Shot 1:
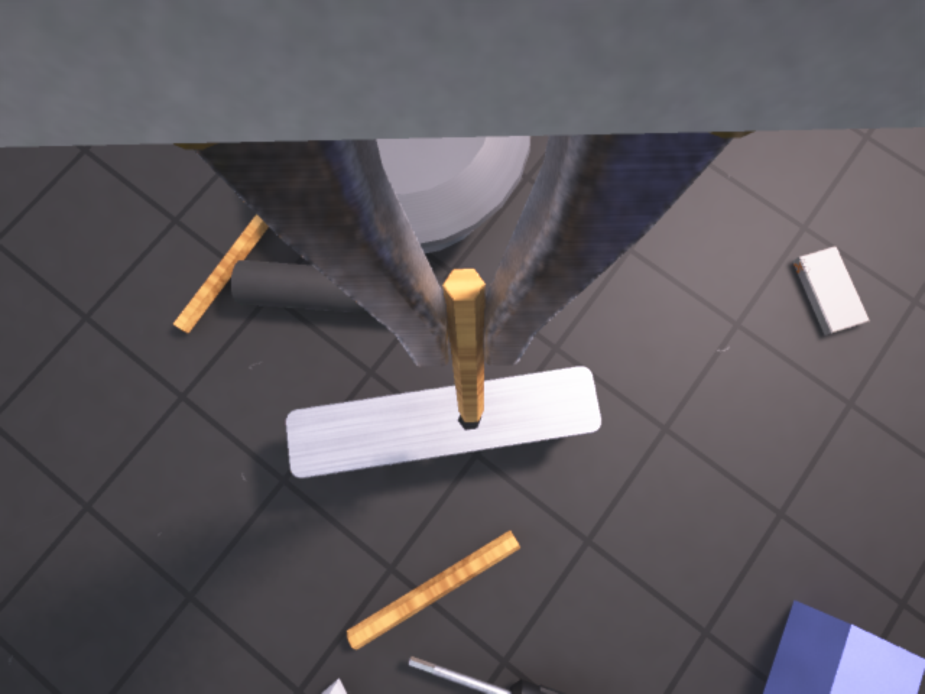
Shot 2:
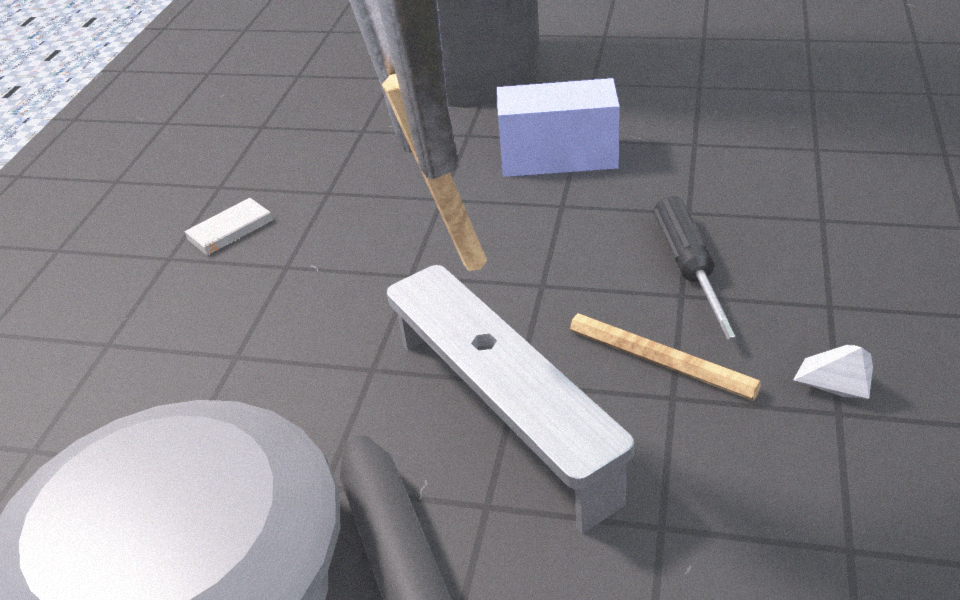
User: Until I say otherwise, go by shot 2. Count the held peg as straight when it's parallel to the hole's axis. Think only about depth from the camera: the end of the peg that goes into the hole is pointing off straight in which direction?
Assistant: Away from the camera
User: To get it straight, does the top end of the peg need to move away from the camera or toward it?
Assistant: Away
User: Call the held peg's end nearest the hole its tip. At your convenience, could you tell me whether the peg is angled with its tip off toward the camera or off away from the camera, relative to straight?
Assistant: Away
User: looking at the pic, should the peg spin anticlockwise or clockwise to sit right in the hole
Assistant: anticlockwise
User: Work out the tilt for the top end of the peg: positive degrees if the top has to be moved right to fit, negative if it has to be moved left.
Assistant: +12°
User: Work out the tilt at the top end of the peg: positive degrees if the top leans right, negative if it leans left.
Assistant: -12°
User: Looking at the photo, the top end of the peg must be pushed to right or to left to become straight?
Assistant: right
